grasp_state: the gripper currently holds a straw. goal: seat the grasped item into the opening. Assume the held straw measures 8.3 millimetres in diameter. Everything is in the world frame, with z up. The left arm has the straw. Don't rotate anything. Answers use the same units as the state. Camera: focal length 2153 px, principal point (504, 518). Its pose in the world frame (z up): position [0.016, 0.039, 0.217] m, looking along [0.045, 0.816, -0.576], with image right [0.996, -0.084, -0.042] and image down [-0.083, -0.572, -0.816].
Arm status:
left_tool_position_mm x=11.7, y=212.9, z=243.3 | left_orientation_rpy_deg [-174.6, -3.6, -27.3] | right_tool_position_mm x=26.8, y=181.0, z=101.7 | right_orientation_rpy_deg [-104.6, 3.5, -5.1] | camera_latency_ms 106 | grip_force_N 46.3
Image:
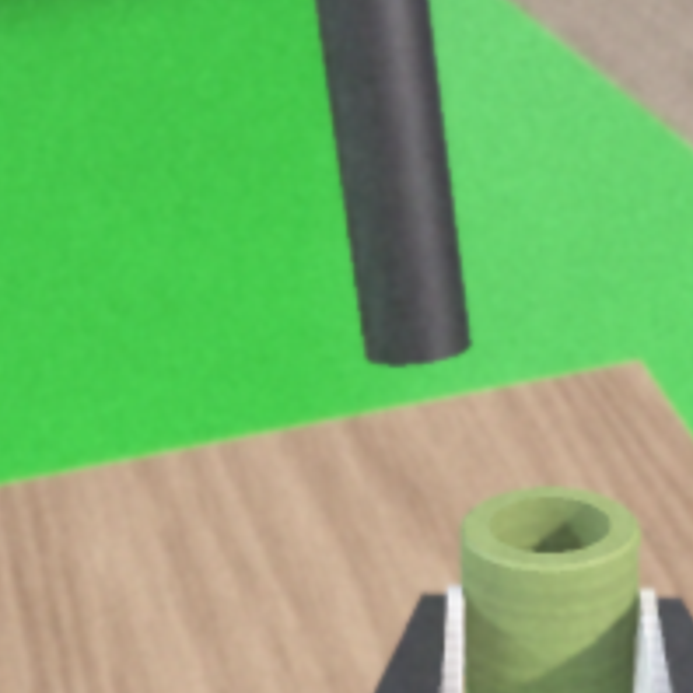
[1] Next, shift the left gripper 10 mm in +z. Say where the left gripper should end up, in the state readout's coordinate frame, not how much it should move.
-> x=11.7, y=212.9, z=253.3
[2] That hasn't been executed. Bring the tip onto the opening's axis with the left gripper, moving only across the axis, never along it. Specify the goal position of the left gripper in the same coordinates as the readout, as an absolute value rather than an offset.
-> x=22.4, y=219.1, z=242.0
